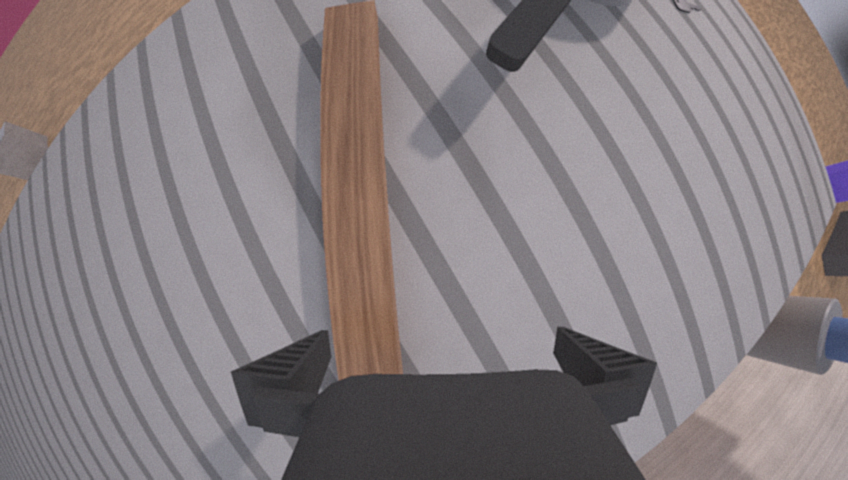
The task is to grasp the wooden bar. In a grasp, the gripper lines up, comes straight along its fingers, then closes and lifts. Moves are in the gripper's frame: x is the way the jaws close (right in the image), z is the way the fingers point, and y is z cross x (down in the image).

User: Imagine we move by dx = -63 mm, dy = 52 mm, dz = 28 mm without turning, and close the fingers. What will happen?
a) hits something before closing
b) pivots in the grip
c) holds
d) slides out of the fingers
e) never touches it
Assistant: c

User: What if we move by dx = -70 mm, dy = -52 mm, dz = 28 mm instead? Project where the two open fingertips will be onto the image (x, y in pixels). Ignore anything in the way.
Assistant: [217, 222] and [403, 218]
